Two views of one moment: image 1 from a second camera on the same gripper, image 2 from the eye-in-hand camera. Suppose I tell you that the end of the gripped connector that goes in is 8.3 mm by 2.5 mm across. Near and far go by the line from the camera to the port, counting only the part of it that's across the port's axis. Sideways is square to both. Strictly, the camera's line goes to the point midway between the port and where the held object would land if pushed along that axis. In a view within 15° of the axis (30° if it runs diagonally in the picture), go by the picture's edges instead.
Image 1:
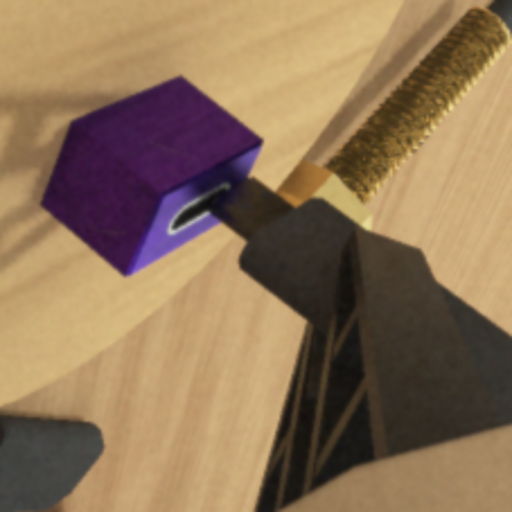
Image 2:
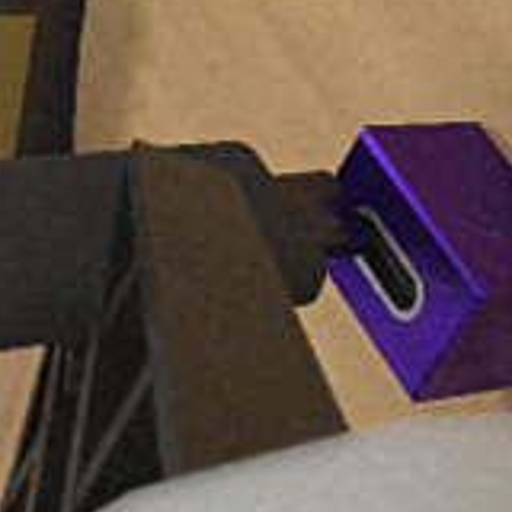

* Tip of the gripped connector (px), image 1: (230, 193)
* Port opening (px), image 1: (199, 208)
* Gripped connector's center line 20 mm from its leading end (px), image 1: (373, 300)
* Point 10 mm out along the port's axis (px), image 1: (269, 265)
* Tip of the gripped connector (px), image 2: (347, 211)
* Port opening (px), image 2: (383, 262)
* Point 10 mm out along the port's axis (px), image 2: (281, 273)
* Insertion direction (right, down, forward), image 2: [0.78, 0.05, 0.62]
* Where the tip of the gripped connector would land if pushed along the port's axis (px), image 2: (349, 211)
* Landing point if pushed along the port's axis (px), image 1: (228, 192)
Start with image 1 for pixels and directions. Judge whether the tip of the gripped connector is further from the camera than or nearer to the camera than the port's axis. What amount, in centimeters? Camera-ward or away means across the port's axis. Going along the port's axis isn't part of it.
0.41 cm further
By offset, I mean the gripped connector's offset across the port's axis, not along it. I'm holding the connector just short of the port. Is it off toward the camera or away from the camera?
It's off away from the camera.
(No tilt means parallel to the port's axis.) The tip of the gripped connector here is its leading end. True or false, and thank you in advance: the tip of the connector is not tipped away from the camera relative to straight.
False
